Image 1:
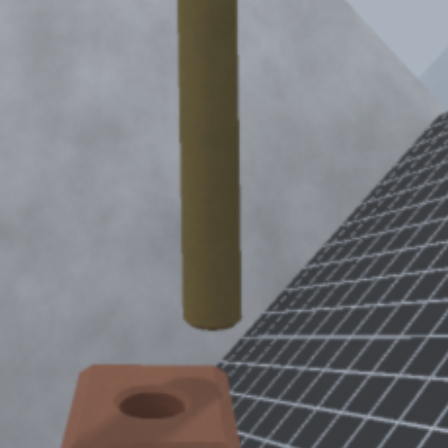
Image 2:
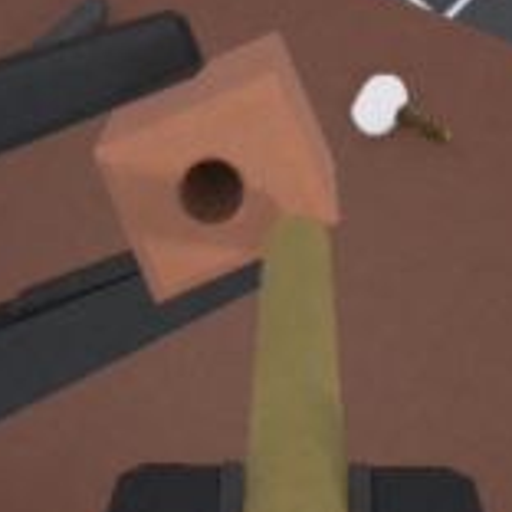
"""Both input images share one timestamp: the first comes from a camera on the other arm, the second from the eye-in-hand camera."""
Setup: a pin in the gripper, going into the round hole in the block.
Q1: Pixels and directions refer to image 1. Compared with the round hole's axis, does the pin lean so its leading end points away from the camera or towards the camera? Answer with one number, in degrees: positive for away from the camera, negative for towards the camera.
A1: -0.4
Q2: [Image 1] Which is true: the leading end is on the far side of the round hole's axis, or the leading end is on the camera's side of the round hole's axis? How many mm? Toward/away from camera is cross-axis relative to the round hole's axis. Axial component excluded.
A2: 7 mm to the far side
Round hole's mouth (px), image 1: [152, 400]
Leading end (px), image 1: [212, 322]
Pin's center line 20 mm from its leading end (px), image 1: [209, 144]
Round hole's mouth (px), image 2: [211, 193]
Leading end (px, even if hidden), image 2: [296, 246]
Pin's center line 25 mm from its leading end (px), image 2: [296, 346]
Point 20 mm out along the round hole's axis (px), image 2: [197, 262]
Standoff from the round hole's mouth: 6 mm
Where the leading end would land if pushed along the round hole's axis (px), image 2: [296, 226]
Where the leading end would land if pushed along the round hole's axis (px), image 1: [212, 374]
